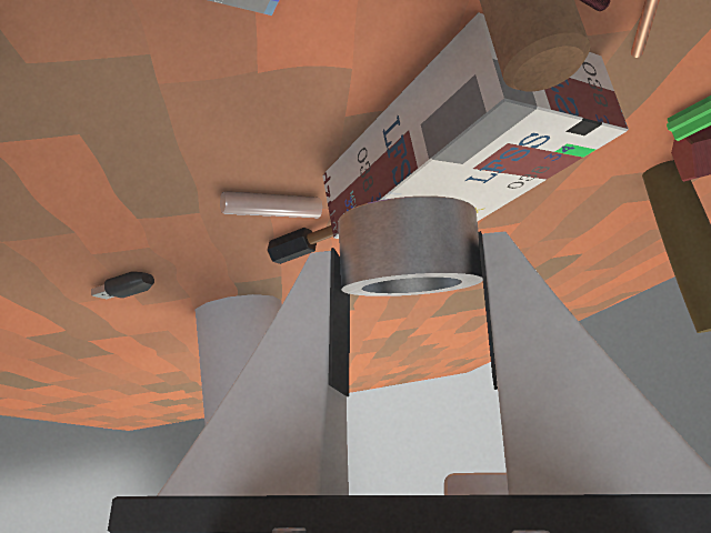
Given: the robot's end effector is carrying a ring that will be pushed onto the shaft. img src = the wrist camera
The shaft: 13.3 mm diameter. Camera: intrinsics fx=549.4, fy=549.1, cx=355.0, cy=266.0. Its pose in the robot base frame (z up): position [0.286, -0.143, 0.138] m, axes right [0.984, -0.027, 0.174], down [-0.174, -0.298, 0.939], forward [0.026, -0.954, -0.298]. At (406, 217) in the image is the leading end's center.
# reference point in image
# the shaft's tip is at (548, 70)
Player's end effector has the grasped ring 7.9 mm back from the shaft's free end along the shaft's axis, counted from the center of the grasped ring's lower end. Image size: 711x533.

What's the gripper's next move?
Tilt the ring's rear end 8 degrees right and 4 degrees toward the camera, pivoting on its leading end. Shift the ring 29.9 mm right and 23.4 mm toward the camera. Then push it straight on.
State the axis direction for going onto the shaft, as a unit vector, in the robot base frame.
[0.00, 0.00, -1.00]
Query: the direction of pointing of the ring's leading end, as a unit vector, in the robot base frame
[0.12, 0.11, -0.99]
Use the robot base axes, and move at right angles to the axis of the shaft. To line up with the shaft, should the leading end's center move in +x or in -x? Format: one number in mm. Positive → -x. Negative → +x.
-22.1
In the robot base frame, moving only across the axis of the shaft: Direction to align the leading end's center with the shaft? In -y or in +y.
+y
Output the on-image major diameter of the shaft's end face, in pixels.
76 px
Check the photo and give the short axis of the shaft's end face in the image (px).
36 px
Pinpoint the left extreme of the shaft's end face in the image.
(513, 81)
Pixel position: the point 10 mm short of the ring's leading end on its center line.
(409, 265)
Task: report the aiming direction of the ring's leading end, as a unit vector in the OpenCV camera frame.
[-0.06, -0.98, 0.19]
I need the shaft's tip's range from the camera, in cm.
9.5 cm
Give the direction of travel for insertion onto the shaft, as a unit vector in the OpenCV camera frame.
[-0.17, -0.94, 0.30]
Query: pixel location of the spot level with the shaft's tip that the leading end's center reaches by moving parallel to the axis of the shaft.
(398, 182)
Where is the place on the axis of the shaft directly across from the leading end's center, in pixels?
(562, 113)
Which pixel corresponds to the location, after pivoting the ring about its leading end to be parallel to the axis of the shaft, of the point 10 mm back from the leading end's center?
(416, 263)
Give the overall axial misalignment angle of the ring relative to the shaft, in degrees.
10 degrees
